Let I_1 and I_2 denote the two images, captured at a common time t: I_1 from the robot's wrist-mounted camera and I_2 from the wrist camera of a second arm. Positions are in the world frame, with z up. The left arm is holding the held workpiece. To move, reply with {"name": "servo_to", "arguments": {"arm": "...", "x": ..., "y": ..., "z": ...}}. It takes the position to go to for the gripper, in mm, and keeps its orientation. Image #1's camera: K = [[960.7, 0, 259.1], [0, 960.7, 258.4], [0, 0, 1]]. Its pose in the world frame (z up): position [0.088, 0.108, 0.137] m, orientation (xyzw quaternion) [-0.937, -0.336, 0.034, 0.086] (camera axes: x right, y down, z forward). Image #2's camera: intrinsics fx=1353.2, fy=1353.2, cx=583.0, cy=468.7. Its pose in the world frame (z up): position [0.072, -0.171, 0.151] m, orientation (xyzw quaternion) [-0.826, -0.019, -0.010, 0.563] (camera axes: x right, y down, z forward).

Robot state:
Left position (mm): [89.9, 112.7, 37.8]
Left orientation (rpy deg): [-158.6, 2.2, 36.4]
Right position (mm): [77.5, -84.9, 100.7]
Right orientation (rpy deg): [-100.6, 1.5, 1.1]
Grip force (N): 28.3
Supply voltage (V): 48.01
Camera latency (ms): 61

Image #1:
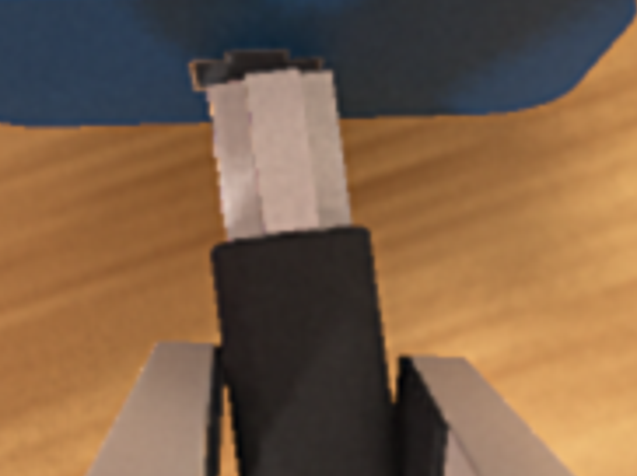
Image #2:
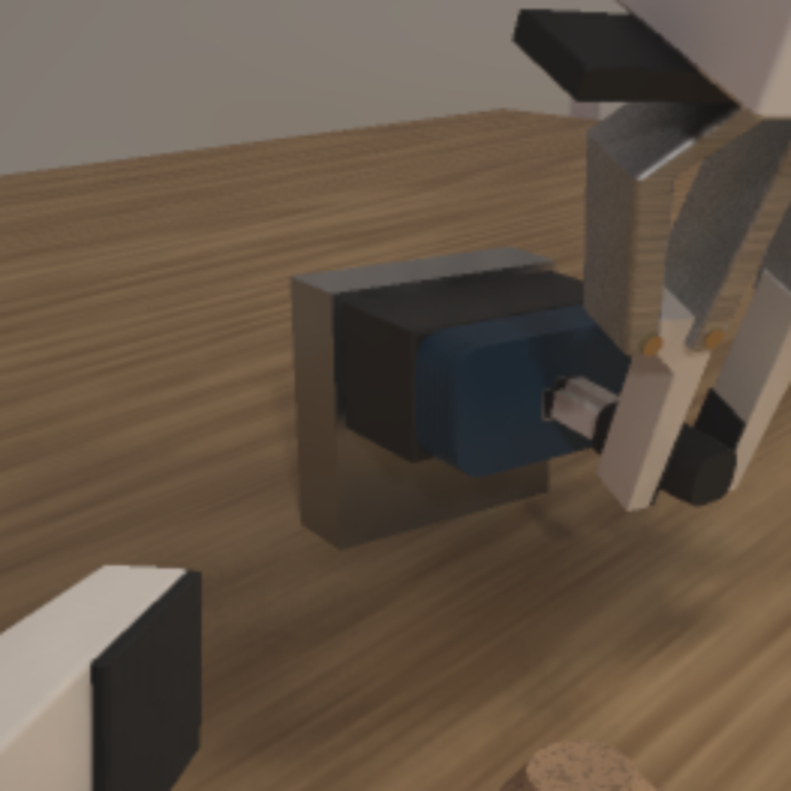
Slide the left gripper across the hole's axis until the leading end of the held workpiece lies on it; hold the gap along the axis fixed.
{"name": "servo_to", "arguments": {"arm": "left", "x": 89.1, "y": 112.0, "z": 37.3}}

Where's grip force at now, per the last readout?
28.3 N
